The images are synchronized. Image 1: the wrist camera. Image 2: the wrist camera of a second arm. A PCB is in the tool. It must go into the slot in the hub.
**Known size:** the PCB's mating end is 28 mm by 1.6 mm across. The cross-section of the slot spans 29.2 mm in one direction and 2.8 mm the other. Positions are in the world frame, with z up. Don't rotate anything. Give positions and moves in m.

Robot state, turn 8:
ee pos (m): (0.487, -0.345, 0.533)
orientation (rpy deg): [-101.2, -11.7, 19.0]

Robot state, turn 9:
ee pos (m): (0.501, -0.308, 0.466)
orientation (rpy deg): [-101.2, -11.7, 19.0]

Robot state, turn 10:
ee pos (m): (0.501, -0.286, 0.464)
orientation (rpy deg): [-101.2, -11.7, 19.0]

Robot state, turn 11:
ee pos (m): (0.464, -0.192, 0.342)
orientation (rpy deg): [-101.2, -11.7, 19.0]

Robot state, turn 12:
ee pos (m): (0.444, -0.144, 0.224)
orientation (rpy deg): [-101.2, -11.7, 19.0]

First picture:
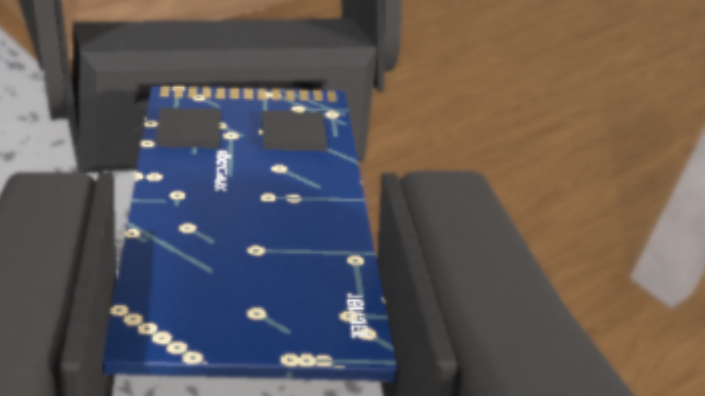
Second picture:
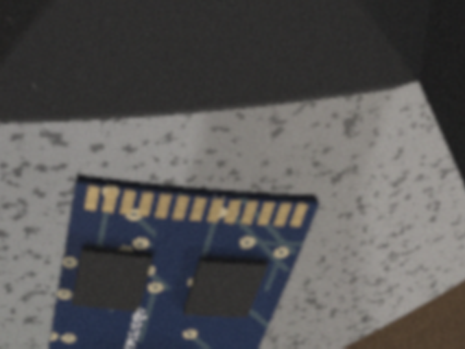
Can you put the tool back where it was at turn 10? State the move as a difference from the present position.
(0.057, -0.142, 0.240)
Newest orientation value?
[-101.2, -11.7, 19.0]
